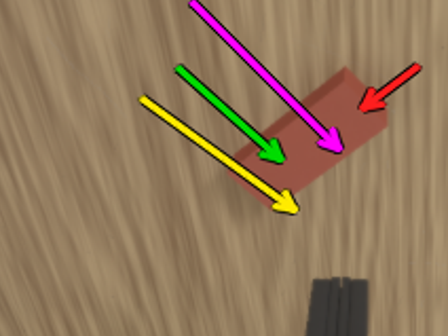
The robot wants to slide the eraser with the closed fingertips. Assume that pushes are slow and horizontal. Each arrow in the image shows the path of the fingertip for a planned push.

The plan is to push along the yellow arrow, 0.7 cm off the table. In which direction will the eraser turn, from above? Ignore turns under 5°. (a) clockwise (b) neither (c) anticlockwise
c
